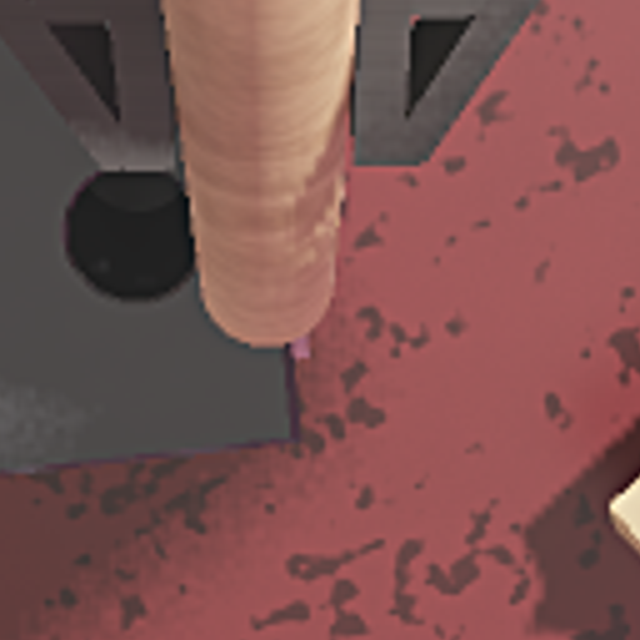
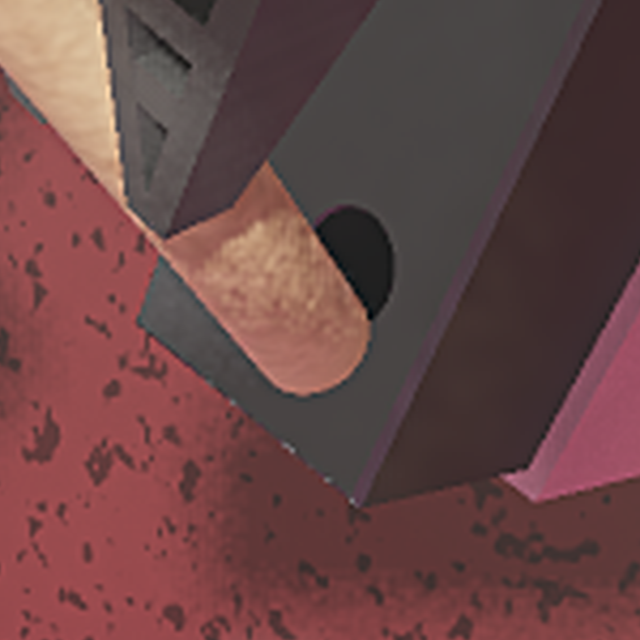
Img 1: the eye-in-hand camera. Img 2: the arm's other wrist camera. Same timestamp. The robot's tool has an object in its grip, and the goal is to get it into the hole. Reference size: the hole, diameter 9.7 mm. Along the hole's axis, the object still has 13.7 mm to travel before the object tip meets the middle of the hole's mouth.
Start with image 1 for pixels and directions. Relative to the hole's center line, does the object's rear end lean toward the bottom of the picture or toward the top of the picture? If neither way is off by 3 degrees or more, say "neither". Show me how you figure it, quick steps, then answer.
Tip at x=267, y=280
30 mm back along its center line: x=262, y=93
If it were straight, that would be at x=297, y=442
The difference has a component of 320.8 px toward the top of the picture
At about 19.22 px/mm, that's 320.8 / 19.22 = 16.7 mm
Its rear end leans asin(16.7 / 30) = 34° that way, so its tip points toward the bottom of the picture
Answer: up
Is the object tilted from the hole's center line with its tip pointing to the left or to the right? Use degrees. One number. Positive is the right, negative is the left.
+2
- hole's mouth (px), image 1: x=134, y=235
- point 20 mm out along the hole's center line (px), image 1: x=131, y=319
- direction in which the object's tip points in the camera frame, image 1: [-0.02, 0.06, 1.00]
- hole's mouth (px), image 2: x=345, y=268
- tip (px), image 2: x=312, y=339
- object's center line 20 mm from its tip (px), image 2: x=213, y=208
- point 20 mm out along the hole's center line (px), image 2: x=180, y=279
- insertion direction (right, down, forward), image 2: [0.70, -0.22, 0.68]
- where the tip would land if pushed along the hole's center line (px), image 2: x=419, y=326
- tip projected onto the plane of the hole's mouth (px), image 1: x=257, y=226
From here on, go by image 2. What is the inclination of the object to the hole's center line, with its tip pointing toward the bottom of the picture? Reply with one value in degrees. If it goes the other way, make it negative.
+27
